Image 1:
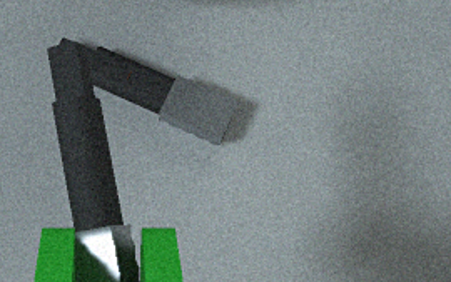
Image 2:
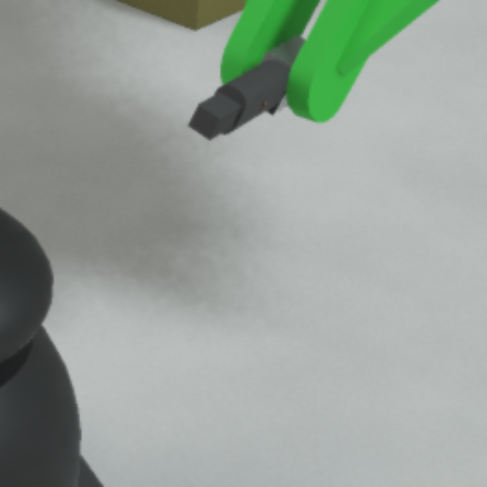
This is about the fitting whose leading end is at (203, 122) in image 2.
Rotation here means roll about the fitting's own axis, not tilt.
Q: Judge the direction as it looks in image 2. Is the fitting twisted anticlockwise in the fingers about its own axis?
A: No

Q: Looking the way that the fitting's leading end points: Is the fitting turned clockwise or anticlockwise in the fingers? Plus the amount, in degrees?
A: 19° anticlockwise

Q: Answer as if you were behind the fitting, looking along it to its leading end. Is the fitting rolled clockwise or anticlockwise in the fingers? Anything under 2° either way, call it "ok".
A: Anticlockwise
